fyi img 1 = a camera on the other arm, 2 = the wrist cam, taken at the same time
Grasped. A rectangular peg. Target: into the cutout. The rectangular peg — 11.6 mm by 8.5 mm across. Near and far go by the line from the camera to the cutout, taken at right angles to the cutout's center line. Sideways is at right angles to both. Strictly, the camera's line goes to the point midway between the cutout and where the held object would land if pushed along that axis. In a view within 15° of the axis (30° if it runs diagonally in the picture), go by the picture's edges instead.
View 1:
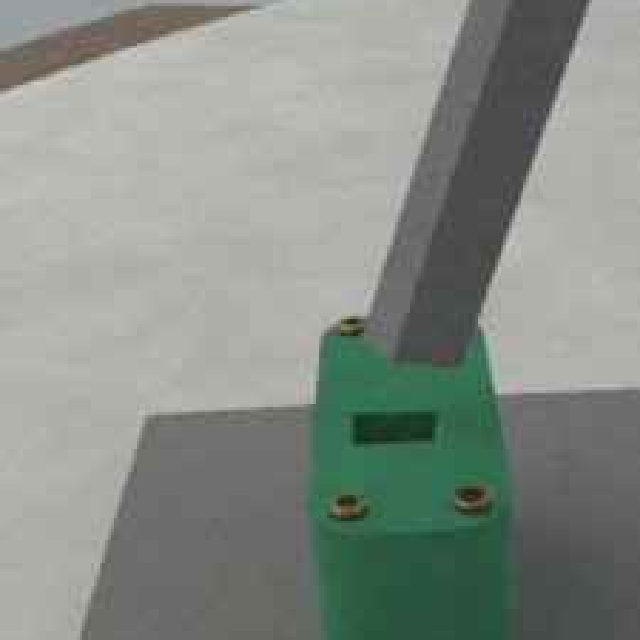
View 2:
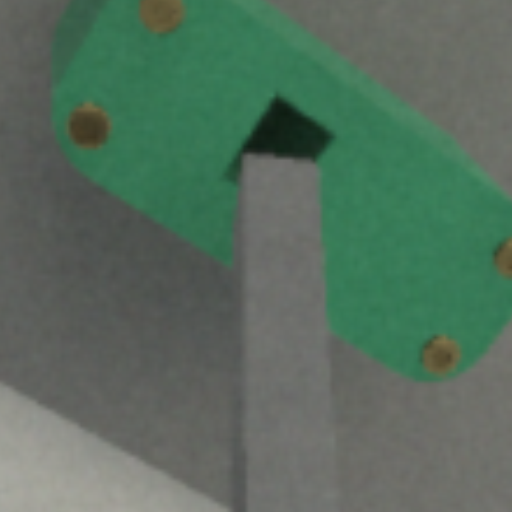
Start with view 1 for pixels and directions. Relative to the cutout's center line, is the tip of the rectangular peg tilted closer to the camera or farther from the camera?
closer
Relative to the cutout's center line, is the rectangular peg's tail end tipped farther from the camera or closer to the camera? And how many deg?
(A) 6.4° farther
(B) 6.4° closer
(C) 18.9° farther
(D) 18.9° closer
A
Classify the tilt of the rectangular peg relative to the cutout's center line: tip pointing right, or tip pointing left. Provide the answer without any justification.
left
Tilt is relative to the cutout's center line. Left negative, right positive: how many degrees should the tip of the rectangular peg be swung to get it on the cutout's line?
19.9°
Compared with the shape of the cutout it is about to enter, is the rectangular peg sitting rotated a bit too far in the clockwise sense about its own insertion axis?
No
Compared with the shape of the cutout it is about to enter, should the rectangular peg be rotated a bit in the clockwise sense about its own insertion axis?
Yes
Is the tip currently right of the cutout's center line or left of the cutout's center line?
right
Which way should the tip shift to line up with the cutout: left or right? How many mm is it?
left, 3 mm
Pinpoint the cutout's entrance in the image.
(395,426)
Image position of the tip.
(411,352)
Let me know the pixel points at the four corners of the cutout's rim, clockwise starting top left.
(354,413), (435,409), (438,439), (353,444)
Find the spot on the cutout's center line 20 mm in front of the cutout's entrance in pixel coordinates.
(388,298)
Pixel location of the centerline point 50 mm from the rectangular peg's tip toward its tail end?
(528,5)
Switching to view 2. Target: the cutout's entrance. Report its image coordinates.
(278,156)
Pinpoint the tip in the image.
(273,198)
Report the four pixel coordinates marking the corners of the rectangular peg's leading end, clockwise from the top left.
(243,152), (317,161), (301,242), (231,234)
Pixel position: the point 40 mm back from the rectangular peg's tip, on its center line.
(280,438)
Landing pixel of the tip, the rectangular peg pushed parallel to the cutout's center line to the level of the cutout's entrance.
(261,172)
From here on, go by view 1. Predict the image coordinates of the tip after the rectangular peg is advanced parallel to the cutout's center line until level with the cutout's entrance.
(414,427)
